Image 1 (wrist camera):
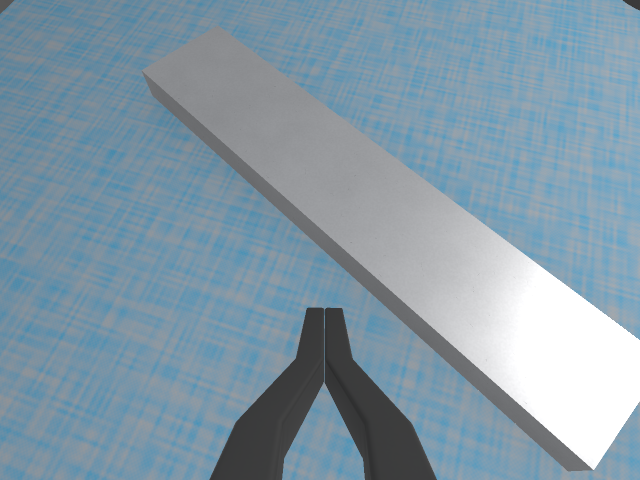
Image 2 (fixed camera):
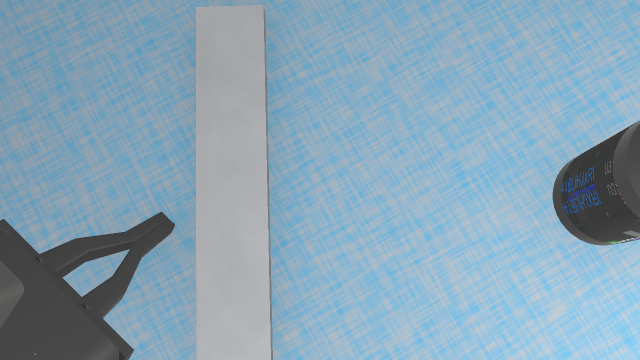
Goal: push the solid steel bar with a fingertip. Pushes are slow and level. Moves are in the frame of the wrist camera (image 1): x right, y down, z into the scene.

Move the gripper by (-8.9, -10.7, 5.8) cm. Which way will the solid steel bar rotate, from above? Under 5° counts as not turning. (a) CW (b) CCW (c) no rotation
c

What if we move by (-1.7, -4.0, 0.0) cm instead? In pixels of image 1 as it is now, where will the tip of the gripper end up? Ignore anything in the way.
(273, 201)
